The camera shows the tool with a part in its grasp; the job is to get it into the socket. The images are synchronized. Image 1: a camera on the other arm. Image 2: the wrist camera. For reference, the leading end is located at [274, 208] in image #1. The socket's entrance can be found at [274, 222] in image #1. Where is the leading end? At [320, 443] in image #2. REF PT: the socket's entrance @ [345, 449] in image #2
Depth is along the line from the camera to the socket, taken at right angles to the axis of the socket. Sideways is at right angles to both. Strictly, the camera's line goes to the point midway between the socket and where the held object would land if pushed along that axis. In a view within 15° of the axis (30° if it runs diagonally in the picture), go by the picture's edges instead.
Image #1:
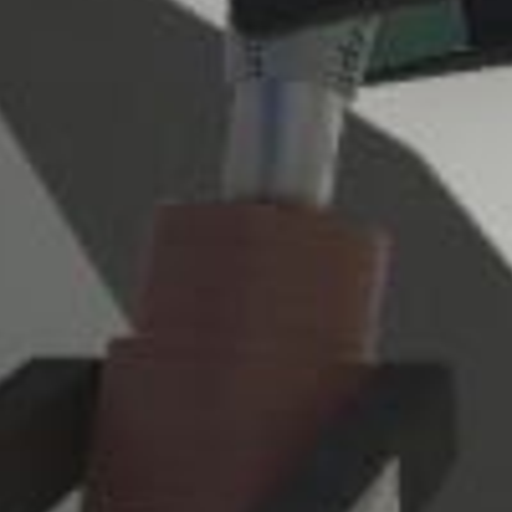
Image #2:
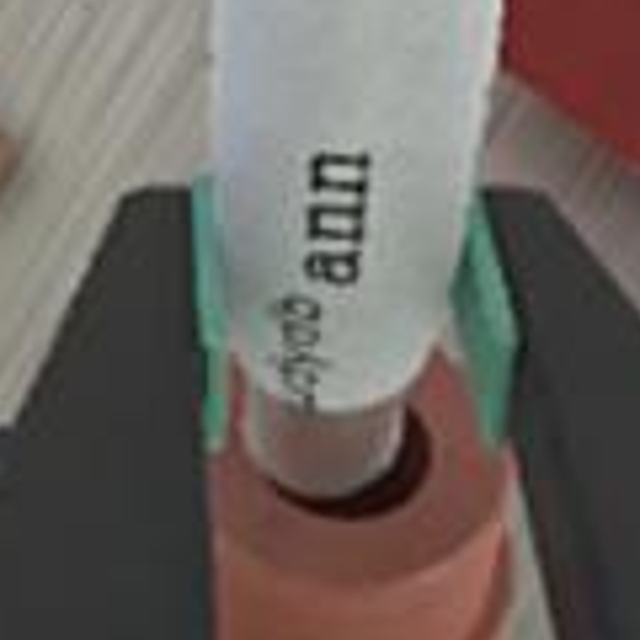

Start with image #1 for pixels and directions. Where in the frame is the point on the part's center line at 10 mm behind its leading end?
[292, 82]
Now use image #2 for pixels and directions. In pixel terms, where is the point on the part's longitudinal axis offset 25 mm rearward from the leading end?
[349, 99]
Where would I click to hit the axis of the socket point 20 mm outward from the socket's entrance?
[379, 187]
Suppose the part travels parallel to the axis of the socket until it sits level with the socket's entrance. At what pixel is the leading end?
[319, 453]
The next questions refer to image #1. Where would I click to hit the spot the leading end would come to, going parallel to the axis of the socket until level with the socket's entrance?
[272, 219]
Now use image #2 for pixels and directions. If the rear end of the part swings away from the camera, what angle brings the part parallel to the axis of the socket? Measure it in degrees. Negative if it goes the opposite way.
0
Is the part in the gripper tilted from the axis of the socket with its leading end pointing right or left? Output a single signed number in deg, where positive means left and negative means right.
-1
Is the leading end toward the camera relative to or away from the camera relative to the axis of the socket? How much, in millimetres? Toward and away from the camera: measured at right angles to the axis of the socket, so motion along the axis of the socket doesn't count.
Toward, 0.5 mm
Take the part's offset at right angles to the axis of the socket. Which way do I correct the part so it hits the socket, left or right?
right
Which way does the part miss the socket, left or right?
left
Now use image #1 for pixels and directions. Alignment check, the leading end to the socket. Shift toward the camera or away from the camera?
Away
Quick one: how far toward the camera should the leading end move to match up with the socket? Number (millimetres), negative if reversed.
-1.4
